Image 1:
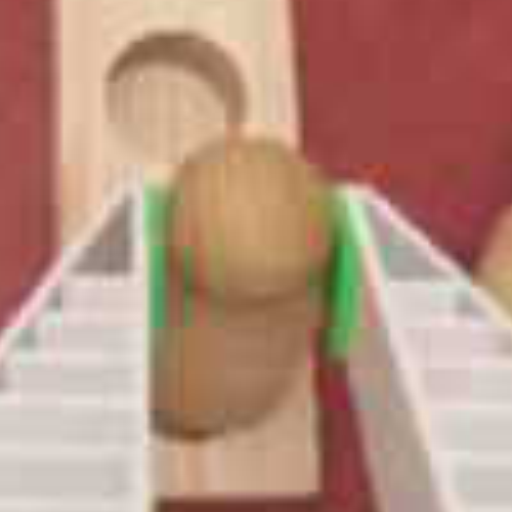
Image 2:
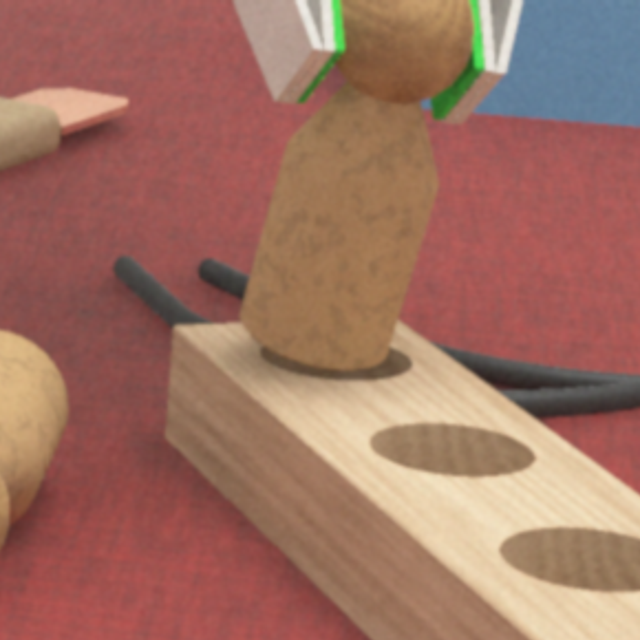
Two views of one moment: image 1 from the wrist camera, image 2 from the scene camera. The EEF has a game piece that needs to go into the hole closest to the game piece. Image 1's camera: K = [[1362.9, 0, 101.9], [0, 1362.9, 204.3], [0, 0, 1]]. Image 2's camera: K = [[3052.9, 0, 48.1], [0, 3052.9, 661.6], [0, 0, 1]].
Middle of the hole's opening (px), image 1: (186, 365)
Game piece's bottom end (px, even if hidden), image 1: (219, 359)
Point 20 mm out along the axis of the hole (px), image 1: (209, 346)
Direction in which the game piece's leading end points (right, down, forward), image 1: [0.01, 0.43, 0.90]
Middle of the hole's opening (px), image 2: (336, 357)
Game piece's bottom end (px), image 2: (313, 335)
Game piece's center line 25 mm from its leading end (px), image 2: (355, 190)
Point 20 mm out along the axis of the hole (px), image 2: (348, 234)
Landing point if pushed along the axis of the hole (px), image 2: (310, 359)
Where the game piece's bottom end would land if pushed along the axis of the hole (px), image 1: (214, 362)

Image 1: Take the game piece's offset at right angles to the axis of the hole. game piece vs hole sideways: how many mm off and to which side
4.5 mm, right

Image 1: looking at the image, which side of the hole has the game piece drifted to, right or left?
right

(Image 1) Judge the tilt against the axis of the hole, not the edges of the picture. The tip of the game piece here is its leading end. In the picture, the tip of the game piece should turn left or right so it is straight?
left

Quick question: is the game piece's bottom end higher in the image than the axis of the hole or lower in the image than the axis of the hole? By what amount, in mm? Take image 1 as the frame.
0.5 mm higher

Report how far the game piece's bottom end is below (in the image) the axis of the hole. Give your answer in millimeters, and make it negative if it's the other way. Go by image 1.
-0.5

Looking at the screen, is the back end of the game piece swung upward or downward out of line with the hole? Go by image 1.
upward

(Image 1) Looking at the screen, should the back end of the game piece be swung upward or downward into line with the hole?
downward

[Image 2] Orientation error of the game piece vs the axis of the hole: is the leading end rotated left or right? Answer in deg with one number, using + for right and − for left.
-10

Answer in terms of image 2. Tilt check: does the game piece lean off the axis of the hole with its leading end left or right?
Left

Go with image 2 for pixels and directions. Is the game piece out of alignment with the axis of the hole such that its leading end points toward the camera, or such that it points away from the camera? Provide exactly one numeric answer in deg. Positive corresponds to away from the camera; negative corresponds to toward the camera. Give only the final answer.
+8

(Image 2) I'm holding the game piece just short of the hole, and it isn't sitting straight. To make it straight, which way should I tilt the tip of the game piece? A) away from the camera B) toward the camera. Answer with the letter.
B
